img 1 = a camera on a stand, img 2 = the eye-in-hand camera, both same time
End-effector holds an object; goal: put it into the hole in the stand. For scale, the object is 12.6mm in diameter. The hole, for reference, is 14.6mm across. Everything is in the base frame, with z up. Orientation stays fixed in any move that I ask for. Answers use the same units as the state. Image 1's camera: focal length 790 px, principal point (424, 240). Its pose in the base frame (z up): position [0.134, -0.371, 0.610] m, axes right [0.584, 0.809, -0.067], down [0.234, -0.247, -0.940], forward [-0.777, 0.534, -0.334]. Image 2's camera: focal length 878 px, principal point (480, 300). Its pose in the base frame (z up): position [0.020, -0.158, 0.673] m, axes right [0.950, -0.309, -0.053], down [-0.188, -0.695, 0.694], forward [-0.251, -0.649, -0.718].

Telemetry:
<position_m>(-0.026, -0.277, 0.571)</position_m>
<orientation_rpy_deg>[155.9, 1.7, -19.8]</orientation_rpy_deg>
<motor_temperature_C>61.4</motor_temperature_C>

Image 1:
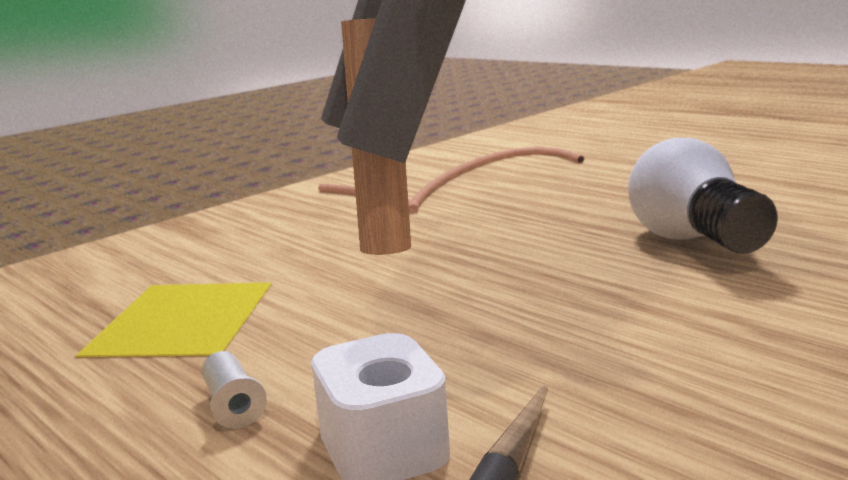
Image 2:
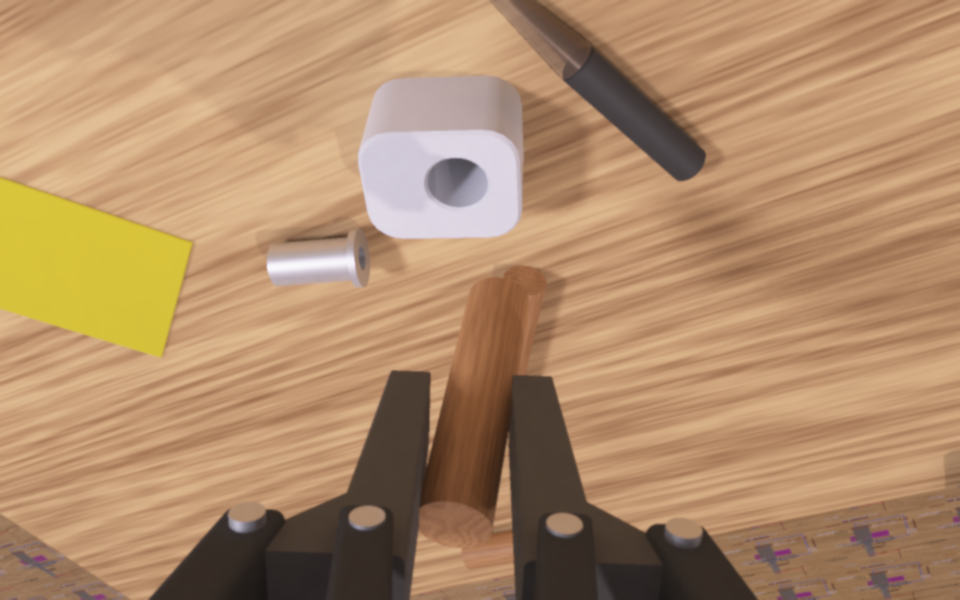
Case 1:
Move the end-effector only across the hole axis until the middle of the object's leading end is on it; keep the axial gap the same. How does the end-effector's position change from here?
(-0.011, 0.003, 0.000)
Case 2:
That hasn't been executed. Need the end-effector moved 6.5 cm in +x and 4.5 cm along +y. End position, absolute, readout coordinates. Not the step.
(0.039, -0.232, 0.571)
